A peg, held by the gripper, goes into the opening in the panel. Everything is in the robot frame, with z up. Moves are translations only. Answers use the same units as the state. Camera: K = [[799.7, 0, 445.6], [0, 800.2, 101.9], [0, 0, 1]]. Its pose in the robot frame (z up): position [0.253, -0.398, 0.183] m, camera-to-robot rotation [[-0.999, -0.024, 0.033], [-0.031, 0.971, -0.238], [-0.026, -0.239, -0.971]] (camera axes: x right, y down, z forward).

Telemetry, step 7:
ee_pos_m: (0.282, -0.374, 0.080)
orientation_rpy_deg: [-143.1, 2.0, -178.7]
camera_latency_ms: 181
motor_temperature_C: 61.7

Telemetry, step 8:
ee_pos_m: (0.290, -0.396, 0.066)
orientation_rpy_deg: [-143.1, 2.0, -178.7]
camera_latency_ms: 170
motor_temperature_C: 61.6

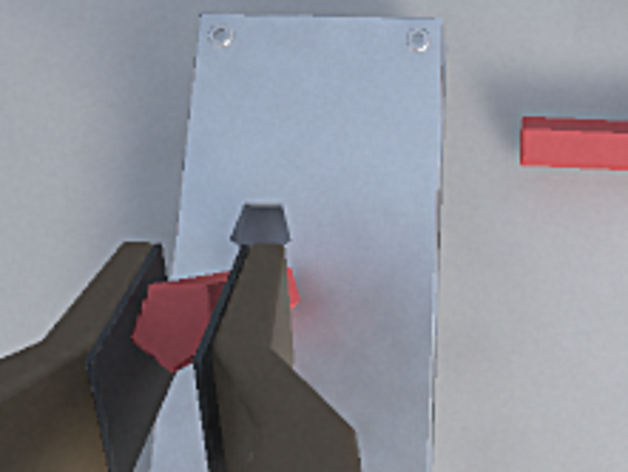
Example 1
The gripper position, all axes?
(0.290, -0.396, 0.066)
